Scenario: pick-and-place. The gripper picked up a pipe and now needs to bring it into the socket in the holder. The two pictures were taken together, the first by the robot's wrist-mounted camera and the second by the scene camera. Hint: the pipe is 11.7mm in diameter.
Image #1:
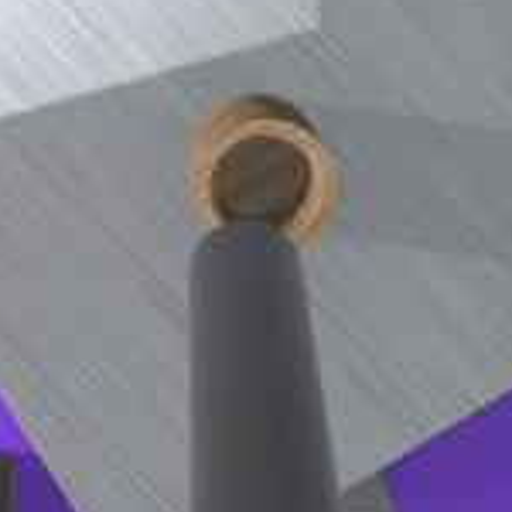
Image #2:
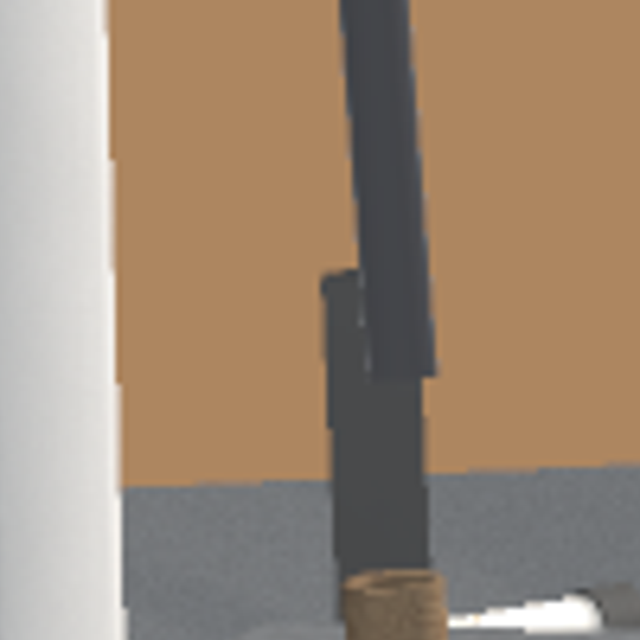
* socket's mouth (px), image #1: (266, 189)
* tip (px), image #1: (245, 274)
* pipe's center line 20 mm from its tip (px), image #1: (252, 353)
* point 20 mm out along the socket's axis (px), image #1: (282, 228)
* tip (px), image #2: (402, 379)
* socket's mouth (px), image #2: (393, 580)
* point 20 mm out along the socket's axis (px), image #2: (388, 461)
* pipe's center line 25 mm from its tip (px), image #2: (391, 230)
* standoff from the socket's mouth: 33.0 mm
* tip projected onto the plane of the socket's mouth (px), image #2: (411, 574)
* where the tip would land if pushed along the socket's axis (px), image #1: (224, 203)
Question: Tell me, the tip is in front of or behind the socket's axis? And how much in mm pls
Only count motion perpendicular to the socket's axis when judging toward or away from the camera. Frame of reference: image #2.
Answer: 4.3 mm behind
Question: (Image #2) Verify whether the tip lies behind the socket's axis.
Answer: yes
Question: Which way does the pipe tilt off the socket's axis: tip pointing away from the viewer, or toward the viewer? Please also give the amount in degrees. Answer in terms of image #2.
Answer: 6.8° toward
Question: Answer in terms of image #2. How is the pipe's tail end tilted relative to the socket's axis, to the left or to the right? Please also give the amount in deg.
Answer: 1.7° left
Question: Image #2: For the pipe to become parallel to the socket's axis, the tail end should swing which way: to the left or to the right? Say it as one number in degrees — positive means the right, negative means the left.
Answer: 1.7
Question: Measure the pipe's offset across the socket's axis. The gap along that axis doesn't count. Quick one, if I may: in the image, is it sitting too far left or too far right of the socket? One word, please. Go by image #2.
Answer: right
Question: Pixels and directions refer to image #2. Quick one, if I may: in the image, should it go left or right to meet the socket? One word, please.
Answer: left
